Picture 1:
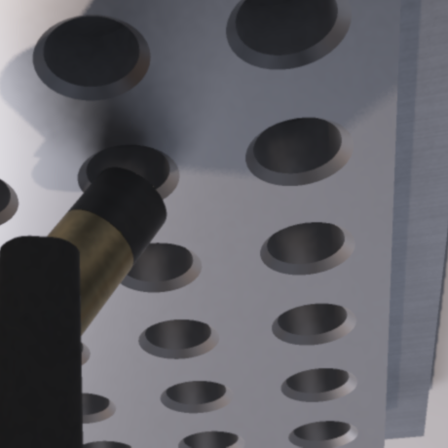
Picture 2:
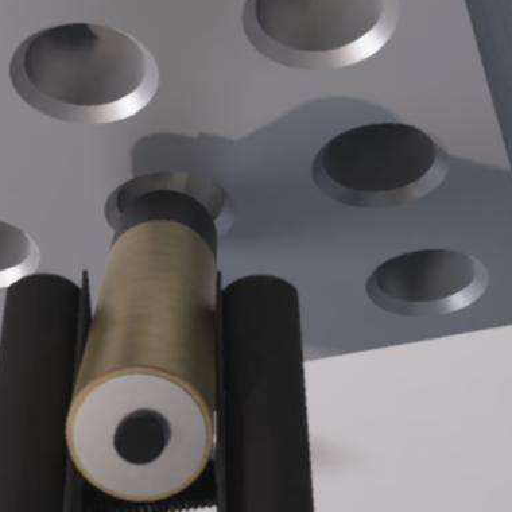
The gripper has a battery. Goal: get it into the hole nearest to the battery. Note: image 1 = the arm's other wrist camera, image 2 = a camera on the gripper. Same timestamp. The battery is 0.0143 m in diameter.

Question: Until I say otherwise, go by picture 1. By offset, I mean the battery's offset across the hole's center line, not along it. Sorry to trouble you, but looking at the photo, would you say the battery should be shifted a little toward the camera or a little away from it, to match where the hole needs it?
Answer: toward
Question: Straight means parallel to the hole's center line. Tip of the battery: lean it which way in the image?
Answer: Left
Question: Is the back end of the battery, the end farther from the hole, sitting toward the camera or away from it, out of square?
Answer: Toward the camera
